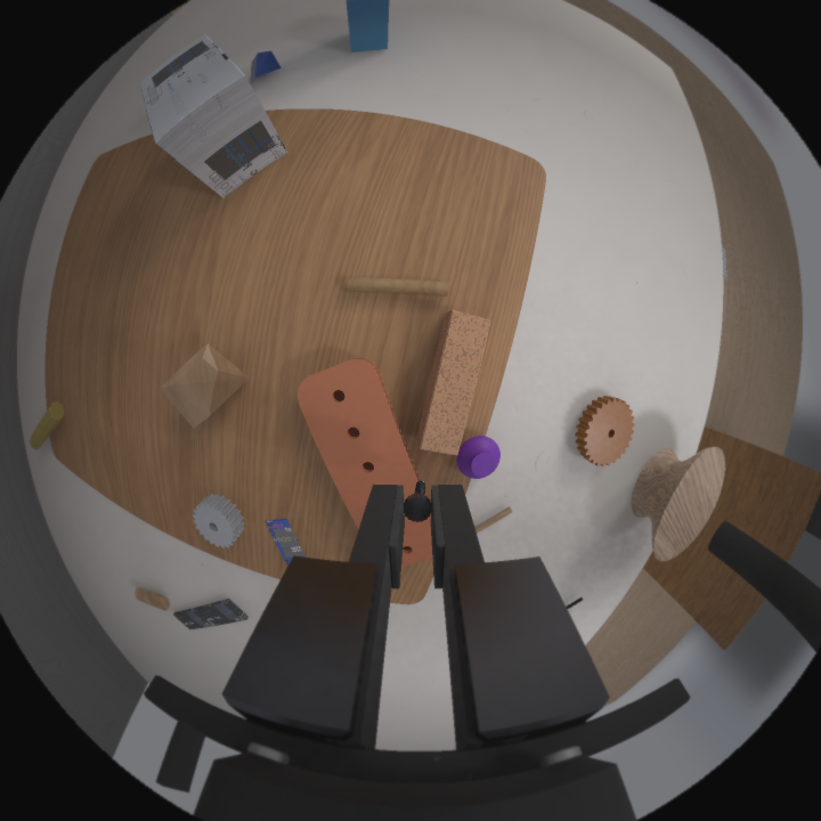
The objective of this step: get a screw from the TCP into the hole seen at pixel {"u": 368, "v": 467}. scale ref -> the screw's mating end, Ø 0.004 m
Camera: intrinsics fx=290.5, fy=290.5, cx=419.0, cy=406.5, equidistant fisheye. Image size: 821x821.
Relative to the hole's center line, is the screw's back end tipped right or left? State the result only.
left

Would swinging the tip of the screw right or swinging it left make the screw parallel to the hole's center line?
left

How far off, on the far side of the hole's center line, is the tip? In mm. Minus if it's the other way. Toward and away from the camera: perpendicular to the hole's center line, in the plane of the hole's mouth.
0.4

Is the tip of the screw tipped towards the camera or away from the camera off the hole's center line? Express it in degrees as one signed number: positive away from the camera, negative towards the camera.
3

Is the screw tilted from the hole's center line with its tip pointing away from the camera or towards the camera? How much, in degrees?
away, 3 deg
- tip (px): (420, 484)
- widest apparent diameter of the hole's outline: 12 px
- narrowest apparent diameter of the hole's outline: 11 px
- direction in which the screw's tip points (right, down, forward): [0.06, -0.15, 0.99]
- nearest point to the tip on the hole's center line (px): (365, 484)
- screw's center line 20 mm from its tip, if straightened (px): (426, 512)
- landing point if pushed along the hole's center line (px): (417, 467)
